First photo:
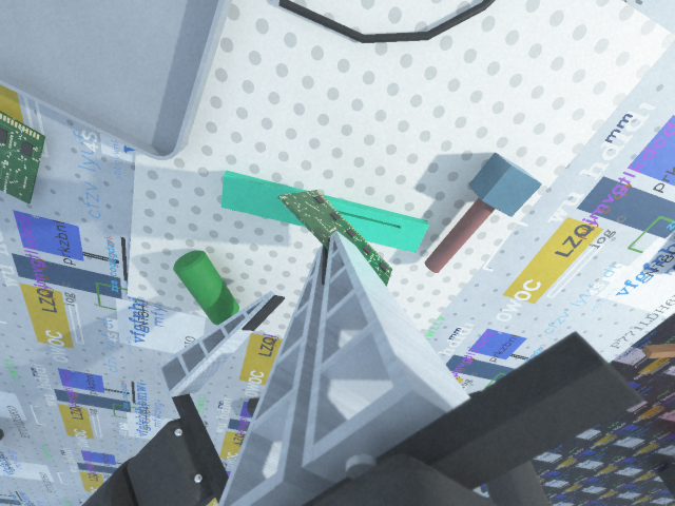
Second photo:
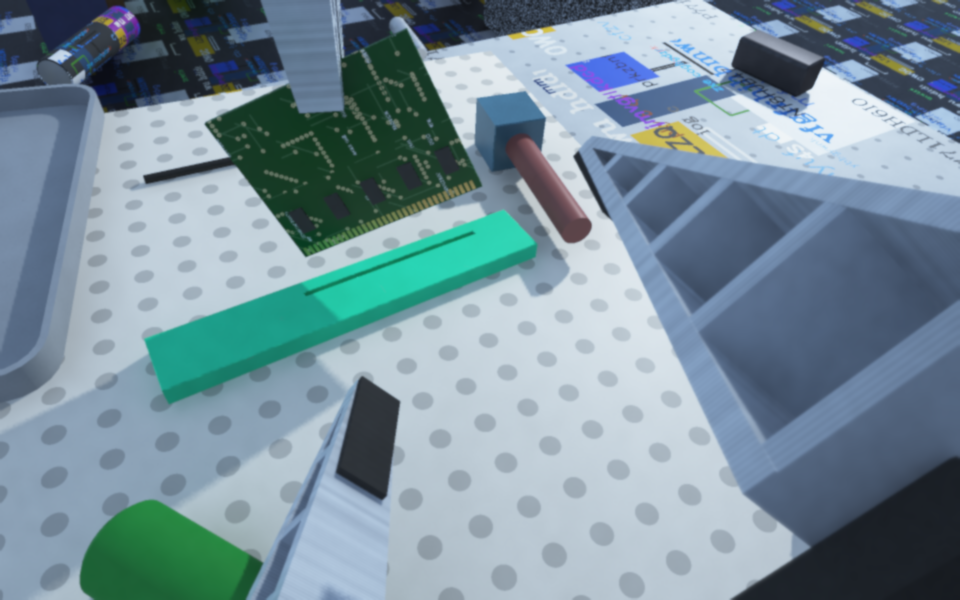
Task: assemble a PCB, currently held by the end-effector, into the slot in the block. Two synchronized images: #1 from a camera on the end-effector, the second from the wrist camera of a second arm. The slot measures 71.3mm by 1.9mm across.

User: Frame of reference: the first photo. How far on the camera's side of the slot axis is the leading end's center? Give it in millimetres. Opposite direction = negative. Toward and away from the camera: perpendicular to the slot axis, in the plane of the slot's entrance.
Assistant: 0.1
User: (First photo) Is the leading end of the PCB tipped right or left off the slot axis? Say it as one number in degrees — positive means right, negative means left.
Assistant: 12
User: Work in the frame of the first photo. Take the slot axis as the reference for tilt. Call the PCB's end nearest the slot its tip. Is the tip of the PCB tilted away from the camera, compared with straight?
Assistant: Yes
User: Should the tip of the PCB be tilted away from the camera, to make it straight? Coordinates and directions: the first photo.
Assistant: No
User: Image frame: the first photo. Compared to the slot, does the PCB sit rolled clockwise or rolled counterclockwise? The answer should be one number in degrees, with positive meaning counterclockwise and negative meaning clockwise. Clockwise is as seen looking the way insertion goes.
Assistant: -26
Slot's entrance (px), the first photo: [353, 215]
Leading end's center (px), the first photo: [353, 230]
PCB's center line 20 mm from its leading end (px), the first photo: [347, 235]
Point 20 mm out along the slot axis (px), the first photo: [353, 230]
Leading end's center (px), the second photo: [391, 222]
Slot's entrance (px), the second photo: [394, 261]
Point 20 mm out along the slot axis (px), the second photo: [391, 220]
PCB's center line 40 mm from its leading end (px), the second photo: [333, 127]
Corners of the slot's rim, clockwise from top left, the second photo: [306, 291], [470, 231], [472, 234], [308, 294]
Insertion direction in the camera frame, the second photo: [-0.05, 0.69, 0.72]
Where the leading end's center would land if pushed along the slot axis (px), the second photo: [394, 261]
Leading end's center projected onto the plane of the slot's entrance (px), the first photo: [353, 215]
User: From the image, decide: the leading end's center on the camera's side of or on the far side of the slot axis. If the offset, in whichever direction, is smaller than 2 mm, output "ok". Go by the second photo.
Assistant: ok
